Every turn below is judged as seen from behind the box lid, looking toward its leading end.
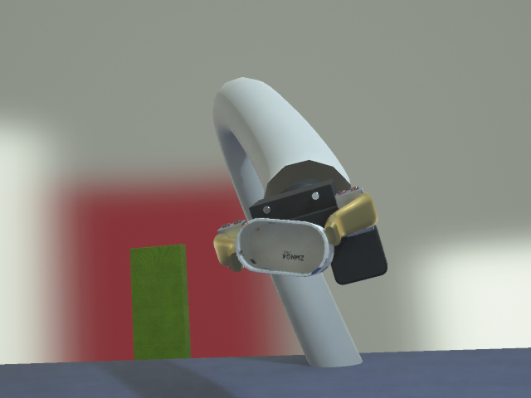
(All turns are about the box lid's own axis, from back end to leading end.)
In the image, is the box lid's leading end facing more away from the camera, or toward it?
toward
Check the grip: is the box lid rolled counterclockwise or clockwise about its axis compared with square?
counterclockwise
